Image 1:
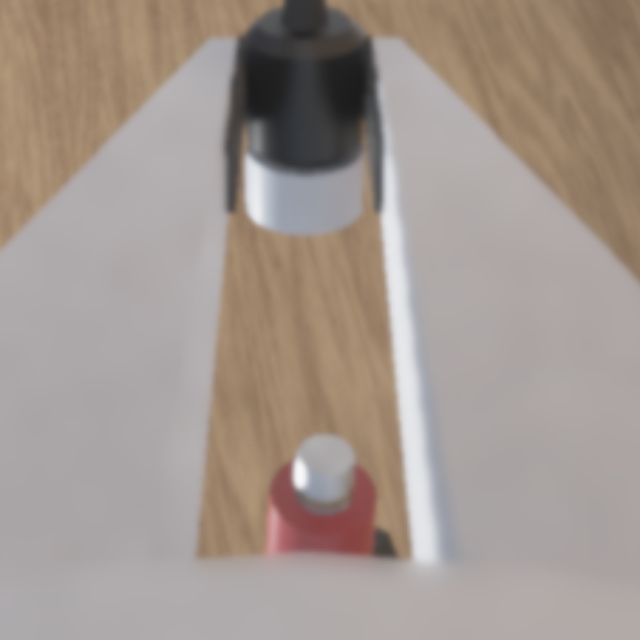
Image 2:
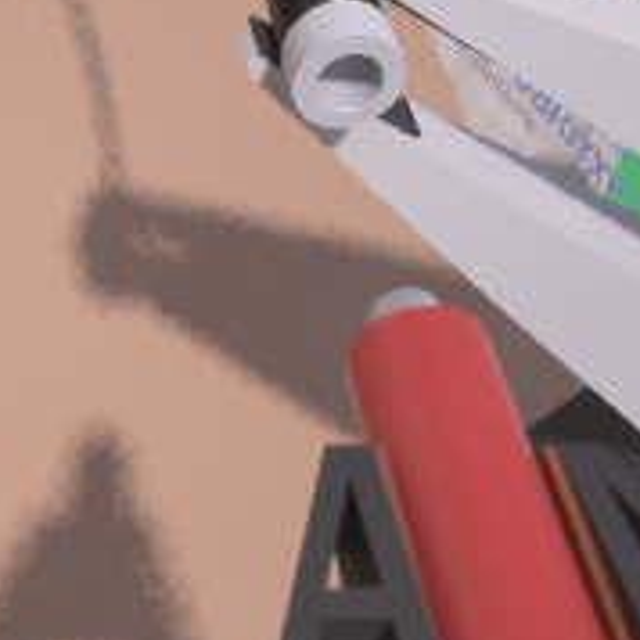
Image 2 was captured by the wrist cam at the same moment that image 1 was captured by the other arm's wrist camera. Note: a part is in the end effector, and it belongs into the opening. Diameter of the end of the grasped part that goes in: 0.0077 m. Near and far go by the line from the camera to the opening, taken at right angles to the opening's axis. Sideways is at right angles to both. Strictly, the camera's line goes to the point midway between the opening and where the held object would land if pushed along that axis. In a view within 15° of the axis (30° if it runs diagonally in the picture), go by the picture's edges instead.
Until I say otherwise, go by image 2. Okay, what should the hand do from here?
Swing the part's back end 5 degrees farther from the camera, pivoting on its leading end. Shift the part 2.4 mm right and 1.4 mm closer to the camera. Then push it straight in.
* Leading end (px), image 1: (326, 454)
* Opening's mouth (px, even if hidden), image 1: (305, 204)
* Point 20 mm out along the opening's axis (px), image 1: (305, 343)
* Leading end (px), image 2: (402, 313)
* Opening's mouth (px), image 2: (349, 83)
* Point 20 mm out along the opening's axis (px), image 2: (385, 188)
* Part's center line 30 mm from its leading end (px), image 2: (473, 536)
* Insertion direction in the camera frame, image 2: [-0.04, -0.73, 0.68]
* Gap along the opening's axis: 37.6 mm
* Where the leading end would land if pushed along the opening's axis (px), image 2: (332, 98)
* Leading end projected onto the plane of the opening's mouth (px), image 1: (327, 203)
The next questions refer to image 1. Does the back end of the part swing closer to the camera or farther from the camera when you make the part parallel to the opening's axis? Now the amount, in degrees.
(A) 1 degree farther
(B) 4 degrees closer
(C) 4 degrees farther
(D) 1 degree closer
B
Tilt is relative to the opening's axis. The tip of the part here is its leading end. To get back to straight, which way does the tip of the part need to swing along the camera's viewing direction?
Away from the camera
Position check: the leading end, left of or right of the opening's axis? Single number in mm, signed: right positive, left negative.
2.8
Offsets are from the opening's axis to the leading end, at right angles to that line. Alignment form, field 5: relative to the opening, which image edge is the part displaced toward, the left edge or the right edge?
Right edge
